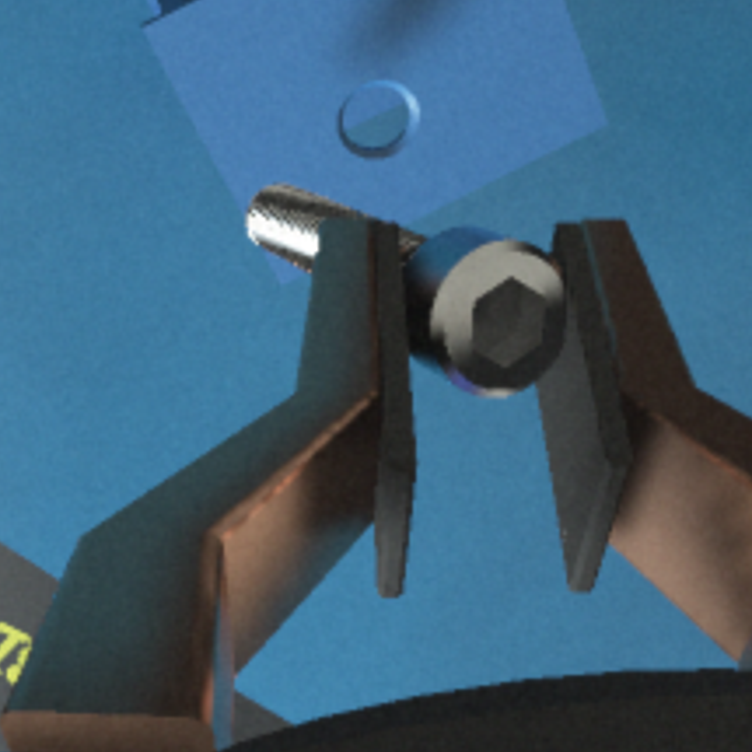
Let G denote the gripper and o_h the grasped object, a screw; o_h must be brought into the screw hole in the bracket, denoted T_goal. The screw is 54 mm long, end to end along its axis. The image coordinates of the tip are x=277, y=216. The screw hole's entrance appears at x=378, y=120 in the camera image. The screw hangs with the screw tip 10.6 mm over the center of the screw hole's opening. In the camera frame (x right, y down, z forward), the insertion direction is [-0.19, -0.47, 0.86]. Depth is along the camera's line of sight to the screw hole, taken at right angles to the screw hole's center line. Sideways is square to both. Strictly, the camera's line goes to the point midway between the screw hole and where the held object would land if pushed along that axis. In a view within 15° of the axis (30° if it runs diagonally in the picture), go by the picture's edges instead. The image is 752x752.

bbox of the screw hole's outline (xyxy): [344, 87, 412, 152]
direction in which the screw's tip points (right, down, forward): [-0.35, -0.19, 0.92]
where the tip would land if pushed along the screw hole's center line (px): x=262, y=178

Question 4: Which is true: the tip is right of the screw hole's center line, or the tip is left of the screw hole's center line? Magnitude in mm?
15.8 mm left

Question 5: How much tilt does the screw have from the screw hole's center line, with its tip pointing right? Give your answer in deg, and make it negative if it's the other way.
-16

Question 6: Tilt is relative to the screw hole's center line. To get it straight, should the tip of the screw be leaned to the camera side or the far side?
Lean it 11° to the camera side.

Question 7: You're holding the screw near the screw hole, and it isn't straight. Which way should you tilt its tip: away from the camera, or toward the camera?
toward
